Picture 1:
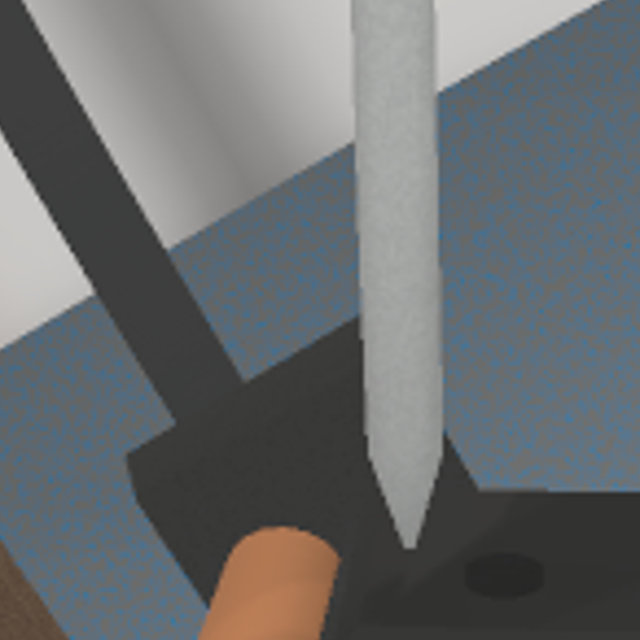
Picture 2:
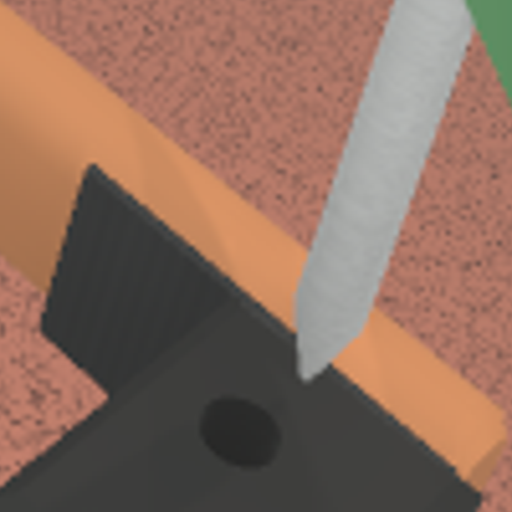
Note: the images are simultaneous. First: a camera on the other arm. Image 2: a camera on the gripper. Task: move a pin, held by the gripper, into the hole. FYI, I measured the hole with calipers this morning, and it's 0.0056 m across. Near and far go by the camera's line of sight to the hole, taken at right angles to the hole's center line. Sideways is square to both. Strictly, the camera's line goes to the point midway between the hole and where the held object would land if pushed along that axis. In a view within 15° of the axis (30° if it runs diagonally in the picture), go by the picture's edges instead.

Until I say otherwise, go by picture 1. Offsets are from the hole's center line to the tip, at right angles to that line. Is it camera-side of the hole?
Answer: No.

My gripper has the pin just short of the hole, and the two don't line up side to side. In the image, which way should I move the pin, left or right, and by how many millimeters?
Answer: Right, 6.0 mm

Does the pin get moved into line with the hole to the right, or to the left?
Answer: right

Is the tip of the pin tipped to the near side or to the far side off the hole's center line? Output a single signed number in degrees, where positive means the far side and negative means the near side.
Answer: 0.0
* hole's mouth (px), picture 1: (504, 575)
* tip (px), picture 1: (409, 546)
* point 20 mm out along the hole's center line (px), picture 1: (505, 286)
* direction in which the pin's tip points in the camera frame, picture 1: [-0.01, 0.93, 0.37]
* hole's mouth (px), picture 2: (240, 432)
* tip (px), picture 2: (306, 376)
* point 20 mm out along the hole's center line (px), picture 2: (302, 242)
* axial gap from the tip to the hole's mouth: 1.6 mm
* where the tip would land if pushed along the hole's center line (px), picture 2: (301, 391)
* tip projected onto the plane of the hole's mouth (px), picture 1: (410, 567)
